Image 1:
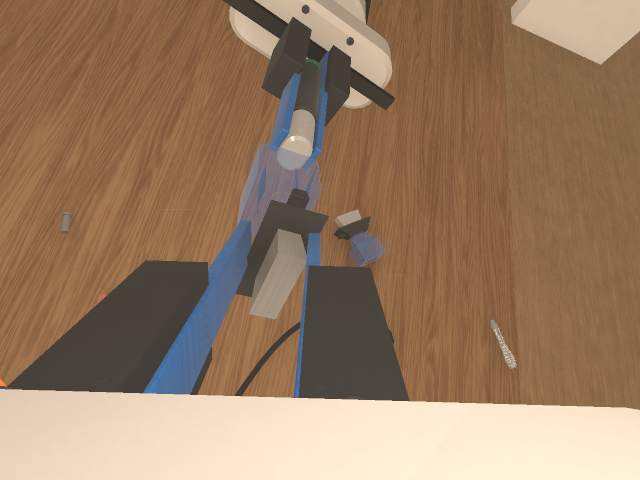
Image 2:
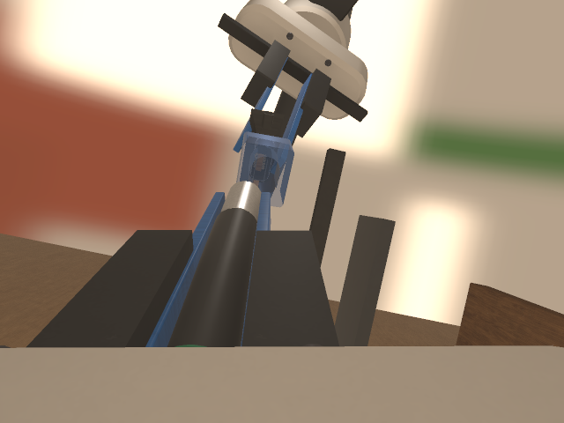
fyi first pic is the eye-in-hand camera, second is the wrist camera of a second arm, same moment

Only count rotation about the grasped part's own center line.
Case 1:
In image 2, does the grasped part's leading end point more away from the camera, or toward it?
Toward

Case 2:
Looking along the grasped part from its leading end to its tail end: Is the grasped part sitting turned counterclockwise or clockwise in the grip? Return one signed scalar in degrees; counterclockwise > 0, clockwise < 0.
21

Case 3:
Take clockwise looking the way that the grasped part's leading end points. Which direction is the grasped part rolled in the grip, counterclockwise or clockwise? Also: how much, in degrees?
Clockwise, 21°

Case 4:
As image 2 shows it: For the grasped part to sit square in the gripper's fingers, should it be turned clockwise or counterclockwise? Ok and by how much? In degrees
Clockwise, 21°
